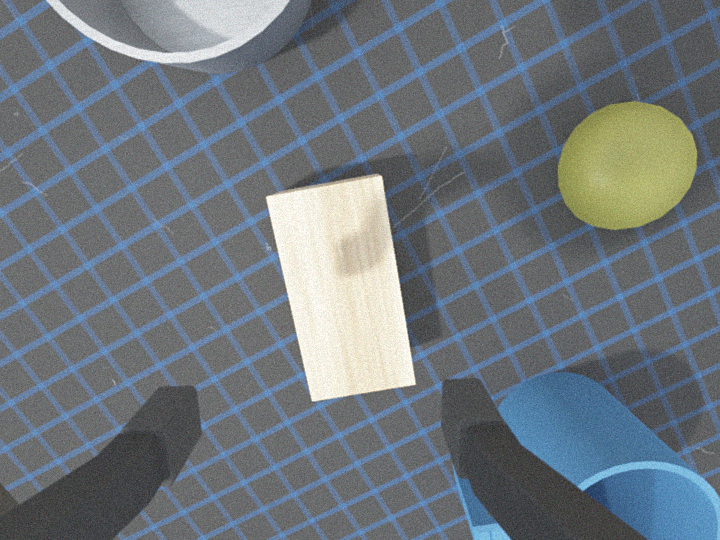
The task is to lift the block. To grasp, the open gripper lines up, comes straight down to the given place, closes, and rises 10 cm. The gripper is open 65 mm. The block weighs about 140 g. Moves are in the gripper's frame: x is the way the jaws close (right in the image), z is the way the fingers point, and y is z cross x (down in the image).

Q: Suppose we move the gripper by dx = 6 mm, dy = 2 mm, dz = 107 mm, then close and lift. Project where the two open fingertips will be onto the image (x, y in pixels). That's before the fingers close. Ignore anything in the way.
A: [286, 298] and [414, 295]

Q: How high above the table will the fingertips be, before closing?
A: 28 mm

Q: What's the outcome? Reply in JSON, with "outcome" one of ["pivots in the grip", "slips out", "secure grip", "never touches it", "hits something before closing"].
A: {"outcome": "secure grip"}

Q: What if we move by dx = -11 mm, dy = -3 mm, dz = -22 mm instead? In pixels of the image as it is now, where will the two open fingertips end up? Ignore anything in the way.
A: [112, 452] and [407, 445]

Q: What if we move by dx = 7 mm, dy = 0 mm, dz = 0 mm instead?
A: [227, 410] and [468, 404]

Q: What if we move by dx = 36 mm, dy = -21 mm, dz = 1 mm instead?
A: [330, 335] and [579, 328]

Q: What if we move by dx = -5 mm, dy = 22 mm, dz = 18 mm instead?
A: [211, 442] and [414, 437]

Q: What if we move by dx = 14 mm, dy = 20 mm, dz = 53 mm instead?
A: [286, 383] and [450, 379]

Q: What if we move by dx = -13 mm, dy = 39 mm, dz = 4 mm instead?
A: [176, 521] and [393, 516]

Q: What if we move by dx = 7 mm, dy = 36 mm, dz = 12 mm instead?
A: [248, 491] and [454, 486]

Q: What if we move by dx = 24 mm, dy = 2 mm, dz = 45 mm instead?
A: [307, 347] and [483, 343]
